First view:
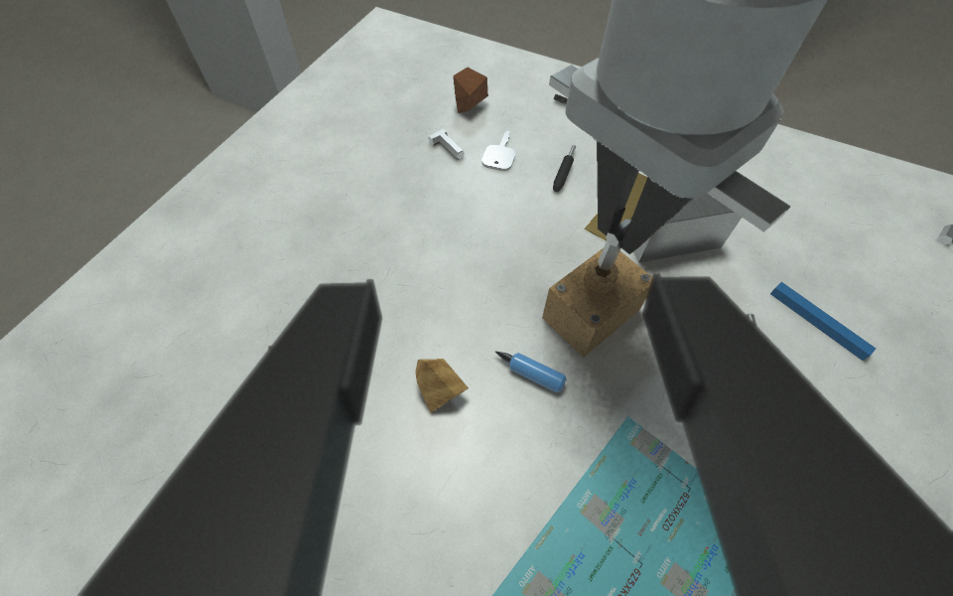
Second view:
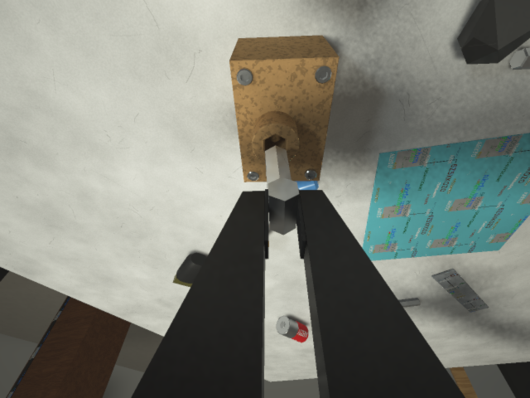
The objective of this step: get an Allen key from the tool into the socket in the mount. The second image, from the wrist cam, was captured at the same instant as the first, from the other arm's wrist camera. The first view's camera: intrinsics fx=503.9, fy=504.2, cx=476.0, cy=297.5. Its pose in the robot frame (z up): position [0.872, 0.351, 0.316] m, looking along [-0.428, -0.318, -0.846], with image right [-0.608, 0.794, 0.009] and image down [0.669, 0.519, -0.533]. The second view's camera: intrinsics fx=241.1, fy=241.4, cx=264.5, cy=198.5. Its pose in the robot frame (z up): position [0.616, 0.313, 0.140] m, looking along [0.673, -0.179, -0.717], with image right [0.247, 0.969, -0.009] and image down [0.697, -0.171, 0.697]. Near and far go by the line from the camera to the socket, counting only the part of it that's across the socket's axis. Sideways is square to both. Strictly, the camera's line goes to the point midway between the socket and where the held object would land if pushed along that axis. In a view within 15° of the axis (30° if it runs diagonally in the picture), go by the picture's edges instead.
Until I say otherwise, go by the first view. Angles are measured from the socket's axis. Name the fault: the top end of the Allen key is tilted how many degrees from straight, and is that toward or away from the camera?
3 degrees toward the camera

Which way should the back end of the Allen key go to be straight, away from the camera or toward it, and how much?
Away from the camera, 3 degrees.

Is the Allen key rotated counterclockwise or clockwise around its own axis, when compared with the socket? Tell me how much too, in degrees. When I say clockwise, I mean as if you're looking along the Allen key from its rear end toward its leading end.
0 degrees

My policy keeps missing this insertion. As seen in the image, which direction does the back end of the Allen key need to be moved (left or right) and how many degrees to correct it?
Left, 2 degrees

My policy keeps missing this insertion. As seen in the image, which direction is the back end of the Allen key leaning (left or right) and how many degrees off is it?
Right, 2 degrees
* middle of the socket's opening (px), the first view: (603, 270)
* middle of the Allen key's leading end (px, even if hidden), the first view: (605, 264)
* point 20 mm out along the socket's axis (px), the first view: (610, 251)
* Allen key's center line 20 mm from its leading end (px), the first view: (612, 246)
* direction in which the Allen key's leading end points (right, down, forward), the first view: [-0.01, 0.48, 0.88]
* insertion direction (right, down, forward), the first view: [-0.01, 0.53, 0.85]
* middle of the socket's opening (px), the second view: (275, 146)
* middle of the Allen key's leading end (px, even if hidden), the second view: (275, 154)
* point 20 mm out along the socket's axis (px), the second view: (276, 175)
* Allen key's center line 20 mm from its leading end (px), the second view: (279, 188)
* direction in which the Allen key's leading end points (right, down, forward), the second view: [-0.04, -0.72, 0.69]
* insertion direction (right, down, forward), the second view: [0.01, -0.70, 0.72]
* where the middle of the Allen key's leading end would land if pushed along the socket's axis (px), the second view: (275, 146)
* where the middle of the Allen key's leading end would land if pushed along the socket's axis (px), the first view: (602, 270)
